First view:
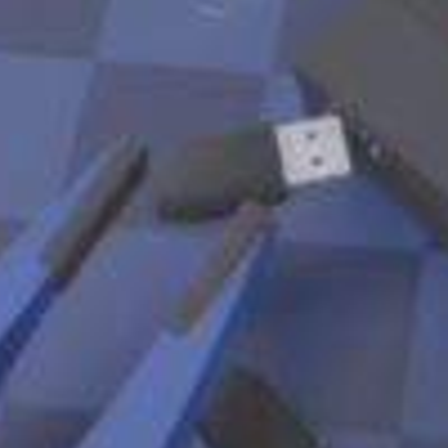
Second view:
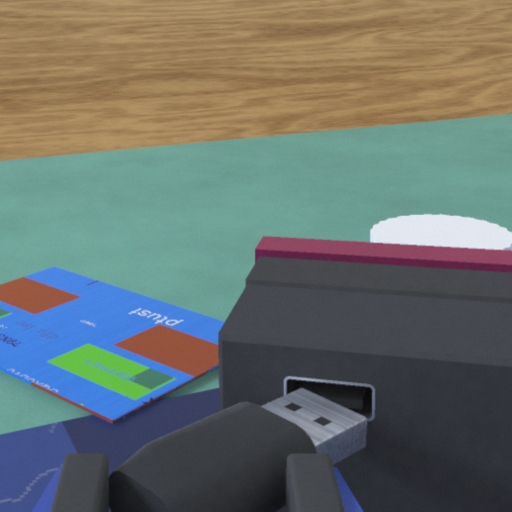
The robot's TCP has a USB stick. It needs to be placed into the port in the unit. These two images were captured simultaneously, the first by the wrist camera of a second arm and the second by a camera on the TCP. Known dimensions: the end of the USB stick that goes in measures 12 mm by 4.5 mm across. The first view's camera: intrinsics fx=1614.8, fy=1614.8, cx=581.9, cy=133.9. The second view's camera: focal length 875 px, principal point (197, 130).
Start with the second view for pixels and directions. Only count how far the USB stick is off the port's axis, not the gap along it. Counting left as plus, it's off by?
-1.2 mm

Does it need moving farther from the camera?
No.

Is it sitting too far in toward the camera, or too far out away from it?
Too far out away from it

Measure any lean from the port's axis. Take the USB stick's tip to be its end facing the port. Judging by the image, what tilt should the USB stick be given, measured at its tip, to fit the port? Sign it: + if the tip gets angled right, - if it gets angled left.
-32.4°

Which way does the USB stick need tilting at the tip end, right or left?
Left
